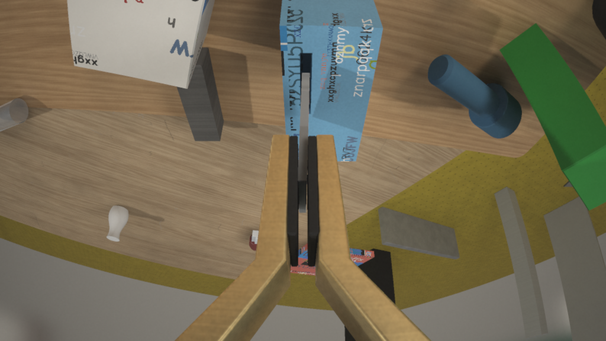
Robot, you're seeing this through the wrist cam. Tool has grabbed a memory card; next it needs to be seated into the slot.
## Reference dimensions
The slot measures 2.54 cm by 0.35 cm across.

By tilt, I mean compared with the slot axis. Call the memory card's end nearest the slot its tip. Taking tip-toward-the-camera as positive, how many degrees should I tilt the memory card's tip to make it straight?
-8.8 degrees
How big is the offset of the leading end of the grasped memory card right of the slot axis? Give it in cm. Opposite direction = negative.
0.0
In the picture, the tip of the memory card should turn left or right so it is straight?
left
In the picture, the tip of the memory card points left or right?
right
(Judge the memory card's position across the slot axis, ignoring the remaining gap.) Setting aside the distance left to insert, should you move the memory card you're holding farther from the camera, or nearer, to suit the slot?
Nearer
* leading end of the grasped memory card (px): x=305, y=98
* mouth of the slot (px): x=305, y=85
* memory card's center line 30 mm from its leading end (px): x=302, y=191
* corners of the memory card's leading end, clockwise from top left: x=302, y=72, x=309, y=72, x=308, y=120, x=302, y=119
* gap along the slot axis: 0.4 cm
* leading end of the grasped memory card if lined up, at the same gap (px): x=305, y=95
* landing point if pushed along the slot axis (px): x=305, y=88
